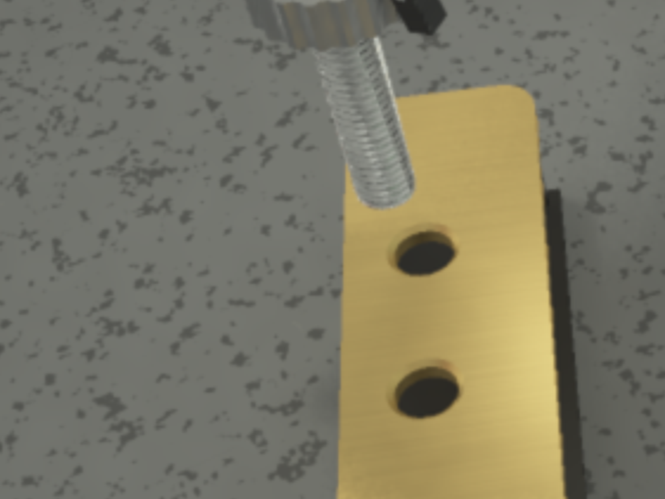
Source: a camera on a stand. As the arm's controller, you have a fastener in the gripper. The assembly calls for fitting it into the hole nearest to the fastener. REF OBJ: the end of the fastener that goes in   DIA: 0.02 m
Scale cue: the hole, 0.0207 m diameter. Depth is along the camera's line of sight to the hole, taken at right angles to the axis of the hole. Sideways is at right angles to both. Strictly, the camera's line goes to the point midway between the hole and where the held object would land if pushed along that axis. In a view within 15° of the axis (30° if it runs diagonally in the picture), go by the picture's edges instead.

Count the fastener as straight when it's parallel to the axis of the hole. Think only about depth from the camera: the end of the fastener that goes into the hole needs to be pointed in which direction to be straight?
Toward the camera

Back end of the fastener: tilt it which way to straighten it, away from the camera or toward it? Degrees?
Away from the camera, 2°

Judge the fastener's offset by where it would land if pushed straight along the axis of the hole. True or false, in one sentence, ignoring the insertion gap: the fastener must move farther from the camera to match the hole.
False, it must not move farther from the camera.

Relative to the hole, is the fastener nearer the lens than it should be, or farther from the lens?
Farther

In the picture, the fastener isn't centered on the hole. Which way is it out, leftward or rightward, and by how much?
Leftward, 6 mm

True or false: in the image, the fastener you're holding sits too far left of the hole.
True

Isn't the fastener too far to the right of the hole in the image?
No
